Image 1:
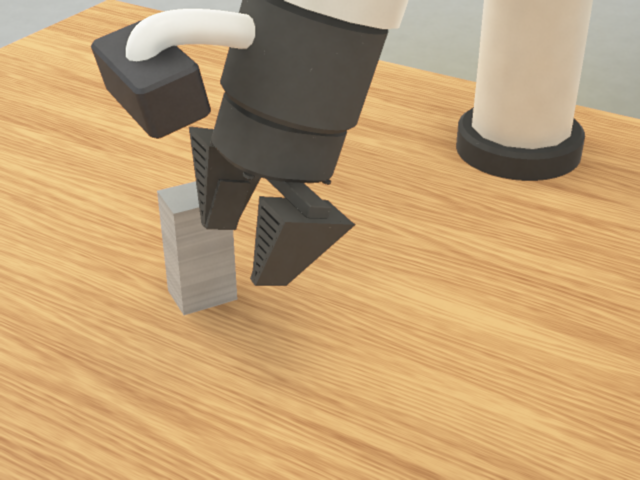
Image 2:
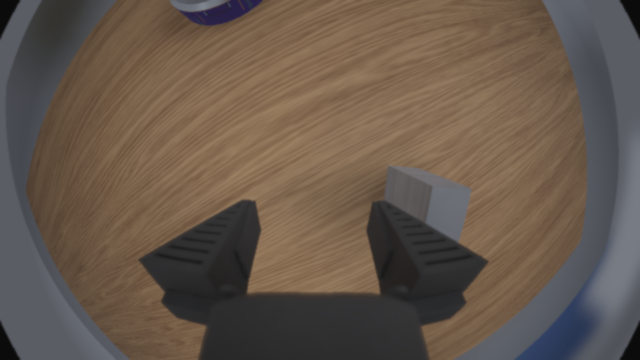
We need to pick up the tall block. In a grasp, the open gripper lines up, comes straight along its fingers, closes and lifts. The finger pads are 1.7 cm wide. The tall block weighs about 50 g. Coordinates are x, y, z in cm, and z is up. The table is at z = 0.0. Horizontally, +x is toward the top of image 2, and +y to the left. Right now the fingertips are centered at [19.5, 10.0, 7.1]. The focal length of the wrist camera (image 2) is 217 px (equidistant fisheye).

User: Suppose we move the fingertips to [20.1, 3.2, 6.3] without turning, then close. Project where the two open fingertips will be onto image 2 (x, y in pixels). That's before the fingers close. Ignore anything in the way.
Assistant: [407, 194] and [478, 192]

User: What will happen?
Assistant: It's held firmly, and lifts cleanly.

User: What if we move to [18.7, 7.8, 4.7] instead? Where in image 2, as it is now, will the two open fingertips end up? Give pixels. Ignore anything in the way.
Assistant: [311, 212] and [395, 211]

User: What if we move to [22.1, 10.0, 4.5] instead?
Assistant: [268, 148] and [359, 149]
